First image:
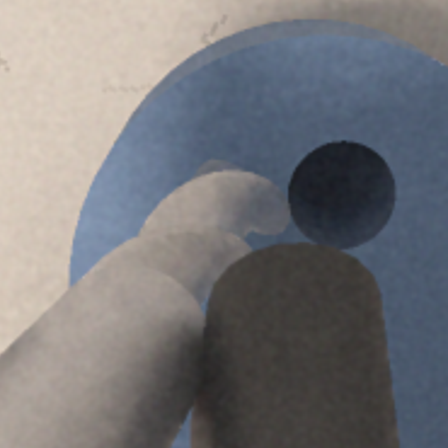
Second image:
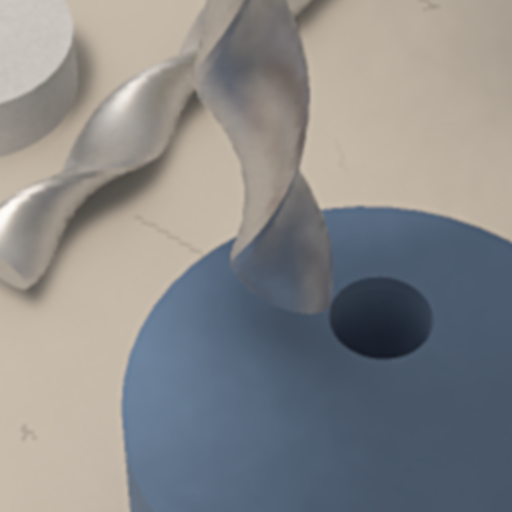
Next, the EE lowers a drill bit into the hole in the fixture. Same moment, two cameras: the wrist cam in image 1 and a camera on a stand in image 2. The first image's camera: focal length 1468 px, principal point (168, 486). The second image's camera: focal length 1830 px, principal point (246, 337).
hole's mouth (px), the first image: (341, 195)
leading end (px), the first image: (242, 197)
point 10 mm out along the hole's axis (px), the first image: (347, 211)
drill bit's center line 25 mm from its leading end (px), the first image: (209, 240)
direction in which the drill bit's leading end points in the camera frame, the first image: [0.17, -0.34, 0.92]
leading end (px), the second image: (286, 289)
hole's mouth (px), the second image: (381, 317)
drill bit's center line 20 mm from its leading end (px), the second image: (266, 174)
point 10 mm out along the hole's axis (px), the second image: (386, 263)
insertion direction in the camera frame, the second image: [-0.01, 0.60, 0.80]
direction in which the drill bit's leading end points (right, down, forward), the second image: [0.12, 0.58, 0.80]
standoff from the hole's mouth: 6.1 mm
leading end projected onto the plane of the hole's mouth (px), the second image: (285, 322)
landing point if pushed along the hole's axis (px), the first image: (242, 188)
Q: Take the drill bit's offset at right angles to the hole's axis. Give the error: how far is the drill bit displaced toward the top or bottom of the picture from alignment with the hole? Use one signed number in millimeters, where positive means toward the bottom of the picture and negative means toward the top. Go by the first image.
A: -0.7 mm
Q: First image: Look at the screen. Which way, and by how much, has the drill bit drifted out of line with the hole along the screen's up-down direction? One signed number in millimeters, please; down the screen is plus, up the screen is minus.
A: -0.7 mm
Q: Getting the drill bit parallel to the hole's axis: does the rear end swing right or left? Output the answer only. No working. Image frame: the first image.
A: right
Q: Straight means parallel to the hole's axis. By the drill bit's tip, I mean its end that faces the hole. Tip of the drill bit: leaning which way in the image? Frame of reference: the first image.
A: Right
